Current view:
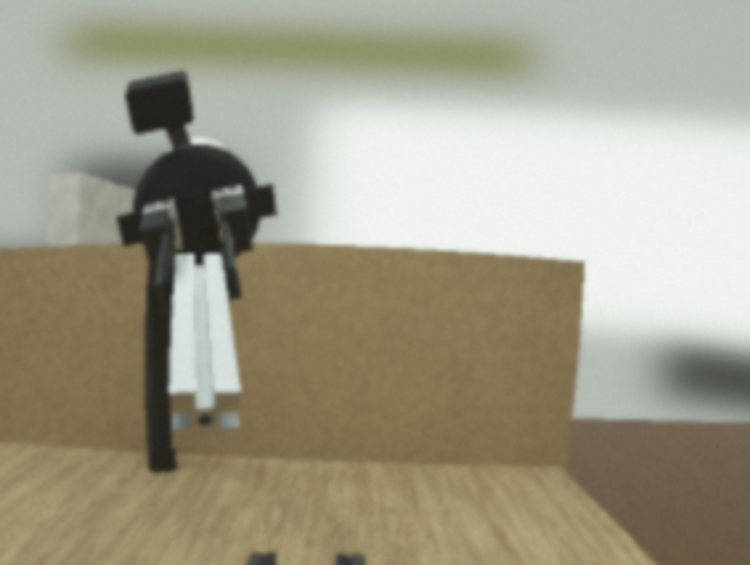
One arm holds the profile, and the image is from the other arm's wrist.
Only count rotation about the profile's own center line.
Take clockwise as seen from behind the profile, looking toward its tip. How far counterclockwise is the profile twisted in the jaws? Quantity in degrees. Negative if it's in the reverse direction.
13
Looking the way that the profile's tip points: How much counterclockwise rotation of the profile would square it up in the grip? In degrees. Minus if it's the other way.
-13
